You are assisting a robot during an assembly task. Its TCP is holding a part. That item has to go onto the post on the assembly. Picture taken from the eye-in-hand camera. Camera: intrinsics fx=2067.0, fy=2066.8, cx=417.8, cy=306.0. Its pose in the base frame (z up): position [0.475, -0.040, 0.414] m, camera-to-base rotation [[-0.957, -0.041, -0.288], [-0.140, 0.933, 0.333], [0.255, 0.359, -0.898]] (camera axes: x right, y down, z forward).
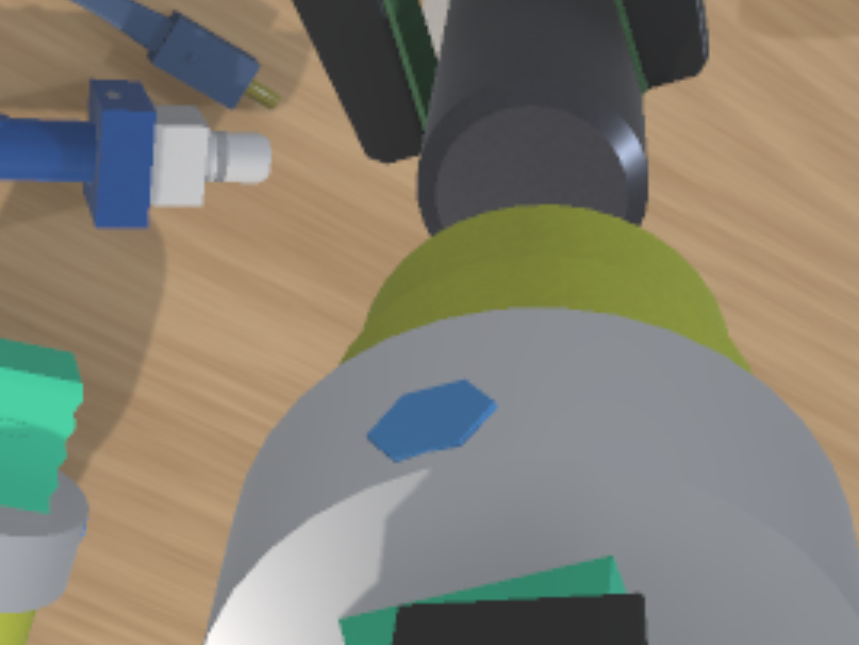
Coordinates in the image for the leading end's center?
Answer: [544, 369]
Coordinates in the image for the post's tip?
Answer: [531, 196]
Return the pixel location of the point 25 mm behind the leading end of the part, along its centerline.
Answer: [541, 550]
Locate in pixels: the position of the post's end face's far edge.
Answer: [527, 283]
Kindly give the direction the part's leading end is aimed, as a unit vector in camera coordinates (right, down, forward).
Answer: [0.06, -0.50, 0.87]
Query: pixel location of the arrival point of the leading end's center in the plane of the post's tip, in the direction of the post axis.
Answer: [549, 222]
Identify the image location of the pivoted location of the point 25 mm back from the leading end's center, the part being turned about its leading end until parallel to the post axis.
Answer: [538, 531]
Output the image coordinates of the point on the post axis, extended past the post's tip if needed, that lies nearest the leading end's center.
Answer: [523, 339]
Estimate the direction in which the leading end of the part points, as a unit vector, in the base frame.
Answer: [-0.29, -0.18, -0.94]
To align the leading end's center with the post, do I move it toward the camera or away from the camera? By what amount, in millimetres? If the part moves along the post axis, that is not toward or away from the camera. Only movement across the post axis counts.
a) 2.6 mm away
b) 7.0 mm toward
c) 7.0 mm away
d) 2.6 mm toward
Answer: d
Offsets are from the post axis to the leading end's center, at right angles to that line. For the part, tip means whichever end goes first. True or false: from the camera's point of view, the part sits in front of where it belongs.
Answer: False
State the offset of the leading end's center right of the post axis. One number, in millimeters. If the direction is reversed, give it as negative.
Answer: +1.8
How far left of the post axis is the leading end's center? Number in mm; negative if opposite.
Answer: -1.8
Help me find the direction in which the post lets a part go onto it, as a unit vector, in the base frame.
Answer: [-0.31, -0.12, -0.94]
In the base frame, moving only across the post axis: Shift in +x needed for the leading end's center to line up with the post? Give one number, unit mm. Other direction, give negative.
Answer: +2.1
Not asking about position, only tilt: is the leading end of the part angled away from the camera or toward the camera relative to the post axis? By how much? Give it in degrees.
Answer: Toward, 4 deg
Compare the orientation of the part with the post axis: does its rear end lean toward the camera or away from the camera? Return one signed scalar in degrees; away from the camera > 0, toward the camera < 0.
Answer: +4
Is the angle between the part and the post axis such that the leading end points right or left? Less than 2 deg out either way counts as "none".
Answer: none
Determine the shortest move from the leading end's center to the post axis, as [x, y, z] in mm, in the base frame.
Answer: [2.1, -2.4, -0.4]
